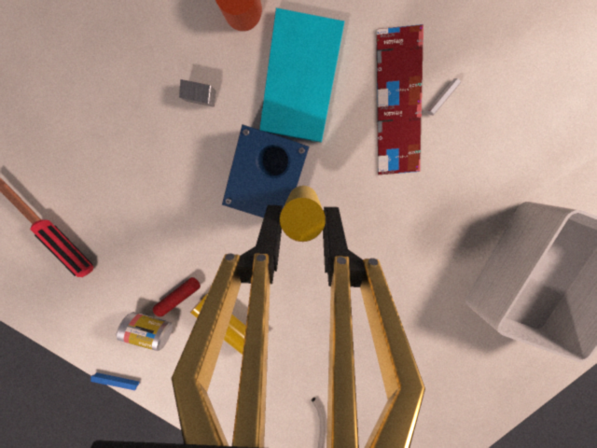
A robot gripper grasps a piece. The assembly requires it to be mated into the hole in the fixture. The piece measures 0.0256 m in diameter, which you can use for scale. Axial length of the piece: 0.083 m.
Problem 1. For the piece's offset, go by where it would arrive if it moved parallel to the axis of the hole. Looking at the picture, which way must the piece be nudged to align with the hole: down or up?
Up
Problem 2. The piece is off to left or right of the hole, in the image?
Right
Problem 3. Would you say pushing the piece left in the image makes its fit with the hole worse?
No
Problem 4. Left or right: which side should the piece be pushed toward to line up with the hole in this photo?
left
